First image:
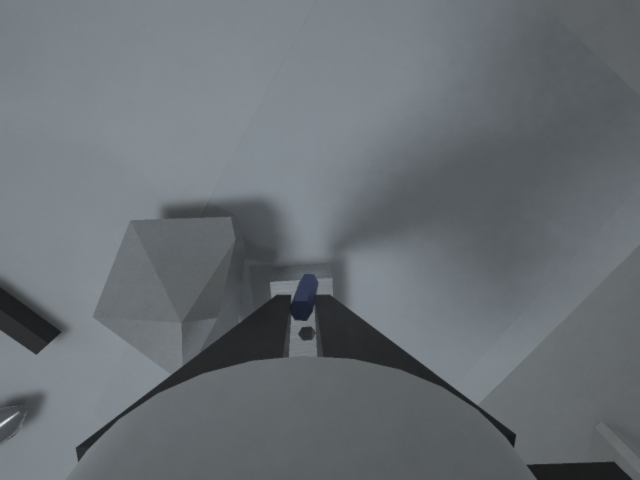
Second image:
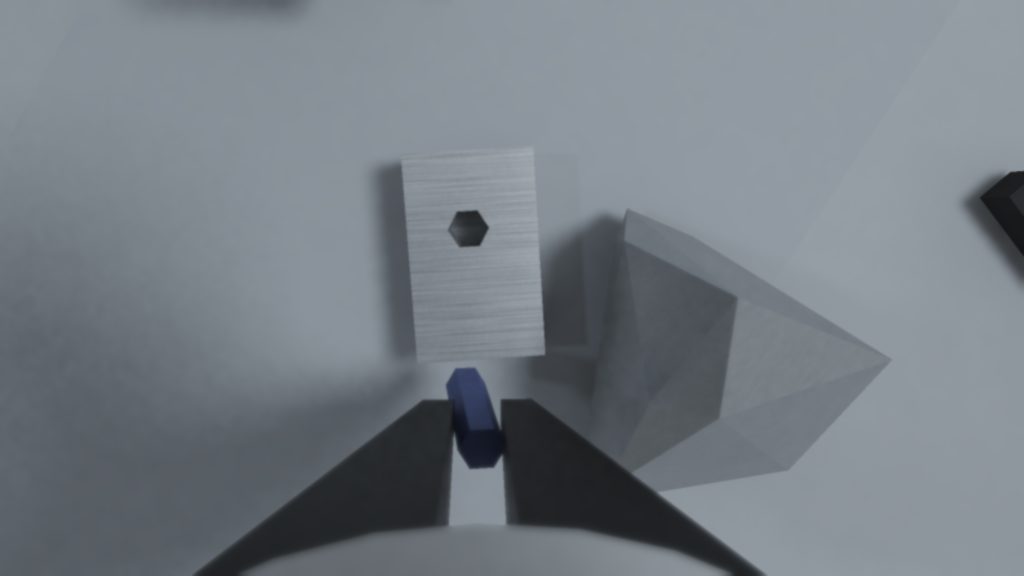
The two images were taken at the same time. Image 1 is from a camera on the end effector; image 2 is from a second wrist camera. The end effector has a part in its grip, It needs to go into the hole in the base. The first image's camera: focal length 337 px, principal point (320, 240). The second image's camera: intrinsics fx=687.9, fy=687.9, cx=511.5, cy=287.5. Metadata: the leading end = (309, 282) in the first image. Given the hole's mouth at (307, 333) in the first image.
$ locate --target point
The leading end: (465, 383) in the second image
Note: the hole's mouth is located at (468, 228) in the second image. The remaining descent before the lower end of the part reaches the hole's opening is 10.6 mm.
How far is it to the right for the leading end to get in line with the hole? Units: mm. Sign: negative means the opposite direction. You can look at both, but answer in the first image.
-2.1
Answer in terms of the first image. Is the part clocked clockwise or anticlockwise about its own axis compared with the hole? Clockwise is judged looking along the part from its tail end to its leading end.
clockwise
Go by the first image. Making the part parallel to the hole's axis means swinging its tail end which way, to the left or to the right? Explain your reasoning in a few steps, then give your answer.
Leading end at (309, 282)
30 mm back along its center line: (302, 305)
If it were straight, that would be at (310, 314)
The difference has a component of 8.1 px to the left
At about 2.38 px/mm, that's 8.1 / 2.38 = 3.4 mm
Its tail end leans asin(3.4 / 30) = 7° that way, so its leading end points to the right
Final answer: right
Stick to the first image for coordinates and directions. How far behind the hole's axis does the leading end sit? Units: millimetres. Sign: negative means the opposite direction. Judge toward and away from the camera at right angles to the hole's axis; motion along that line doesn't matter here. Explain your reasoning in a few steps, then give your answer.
Leading end at (309, 282), hole at (307, 333)
Gap along the axis ≈ 10.6 mm
Pushed straight in, it lands at (308, 273)
Its miss has a component of 60.3 px toward the viewer
Scale that way ≈ 1.58 px/mm
Offset = 60.3 / 1.58 = 38.2 mm
Final answer: -38.2
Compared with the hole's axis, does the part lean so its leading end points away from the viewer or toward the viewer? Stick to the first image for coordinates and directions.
away
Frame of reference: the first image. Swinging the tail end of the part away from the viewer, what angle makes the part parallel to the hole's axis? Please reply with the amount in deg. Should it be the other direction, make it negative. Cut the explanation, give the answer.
8
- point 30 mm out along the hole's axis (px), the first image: (308, 370)
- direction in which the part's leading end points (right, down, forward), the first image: [0.06, -0.21, 0.98]
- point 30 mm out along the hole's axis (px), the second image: (465, 232)
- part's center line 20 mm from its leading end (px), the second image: (474, 417)
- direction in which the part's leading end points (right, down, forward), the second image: [-0.16, -0.24, 0.96]
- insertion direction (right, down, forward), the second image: [-0.04, -0.11, 0.99]
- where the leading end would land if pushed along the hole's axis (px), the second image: (466, 373)
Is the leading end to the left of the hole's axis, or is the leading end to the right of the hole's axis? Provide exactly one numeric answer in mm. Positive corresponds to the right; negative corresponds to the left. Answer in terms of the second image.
-0.8
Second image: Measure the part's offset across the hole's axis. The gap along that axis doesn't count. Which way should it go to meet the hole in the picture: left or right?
Right
